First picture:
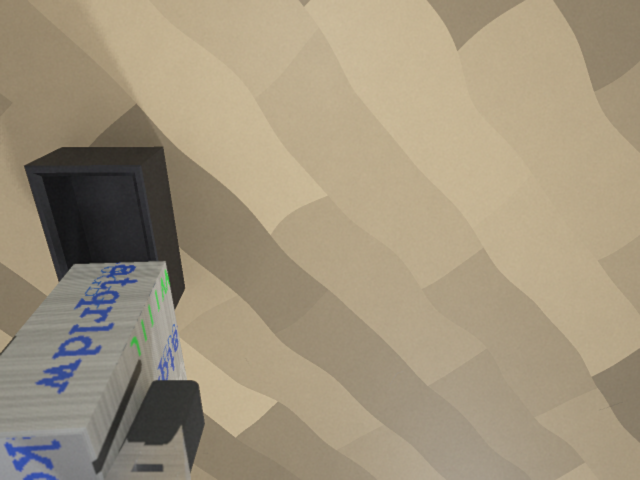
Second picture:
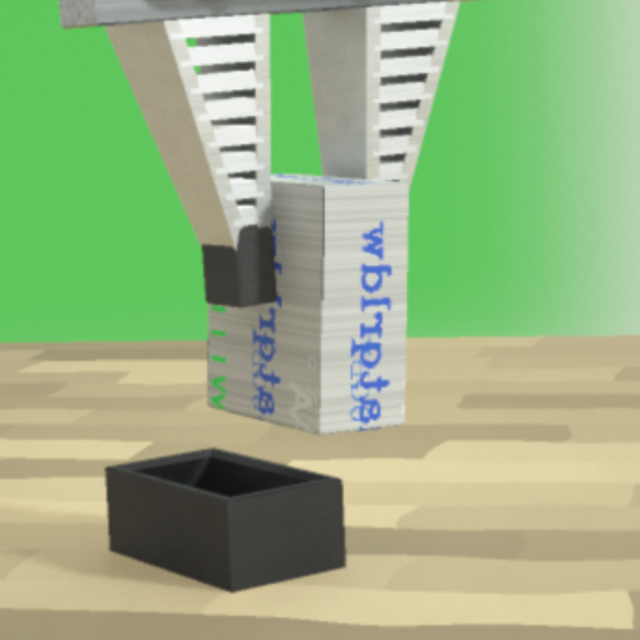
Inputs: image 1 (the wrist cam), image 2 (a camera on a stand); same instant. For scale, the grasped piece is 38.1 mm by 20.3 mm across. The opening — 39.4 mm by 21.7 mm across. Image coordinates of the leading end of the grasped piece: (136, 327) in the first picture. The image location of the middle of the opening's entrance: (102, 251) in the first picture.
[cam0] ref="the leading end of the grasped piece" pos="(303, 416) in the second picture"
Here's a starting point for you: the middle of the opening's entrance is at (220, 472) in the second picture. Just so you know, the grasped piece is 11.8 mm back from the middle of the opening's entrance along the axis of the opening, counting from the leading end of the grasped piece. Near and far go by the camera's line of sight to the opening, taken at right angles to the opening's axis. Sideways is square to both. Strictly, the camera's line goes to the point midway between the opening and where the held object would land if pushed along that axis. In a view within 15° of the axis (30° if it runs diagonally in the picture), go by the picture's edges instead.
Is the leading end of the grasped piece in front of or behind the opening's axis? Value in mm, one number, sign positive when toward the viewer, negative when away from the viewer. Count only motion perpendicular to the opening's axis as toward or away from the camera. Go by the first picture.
-6

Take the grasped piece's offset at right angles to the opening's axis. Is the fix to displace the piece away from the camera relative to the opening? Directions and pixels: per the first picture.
No

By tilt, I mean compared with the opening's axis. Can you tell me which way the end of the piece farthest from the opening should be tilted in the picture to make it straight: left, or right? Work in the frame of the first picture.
Left

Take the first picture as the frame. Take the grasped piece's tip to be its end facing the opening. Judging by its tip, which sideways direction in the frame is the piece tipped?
Left

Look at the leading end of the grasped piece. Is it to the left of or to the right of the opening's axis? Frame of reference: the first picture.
right
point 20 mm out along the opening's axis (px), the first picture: (63, 293)
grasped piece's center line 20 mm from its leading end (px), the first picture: (108, 388)
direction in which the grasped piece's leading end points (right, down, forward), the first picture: [-0.07, -0.46, 0.89]
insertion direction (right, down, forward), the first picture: [-0.02, -0.44, 0.90]
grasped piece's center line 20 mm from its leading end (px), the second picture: (304, 316)
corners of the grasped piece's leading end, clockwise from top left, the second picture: (210, 407), (287, 399), (400, 426), (320, 435)
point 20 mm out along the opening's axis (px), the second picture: (215, 374)
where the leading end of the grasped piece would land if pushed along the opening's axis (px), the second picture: (305, 475)
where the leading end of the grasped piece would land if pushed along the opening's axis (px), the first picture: (151, 301)

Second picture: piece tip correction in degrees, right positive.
3

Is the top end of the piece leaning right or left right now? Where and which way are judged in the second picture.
Right

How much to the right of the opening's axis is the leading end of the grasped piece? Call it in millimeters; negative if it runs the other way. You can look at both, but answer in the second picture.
17

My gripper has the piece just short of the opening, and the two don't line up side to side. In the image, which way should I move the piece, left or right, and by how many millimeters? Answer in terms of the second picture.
Left, 17 mm
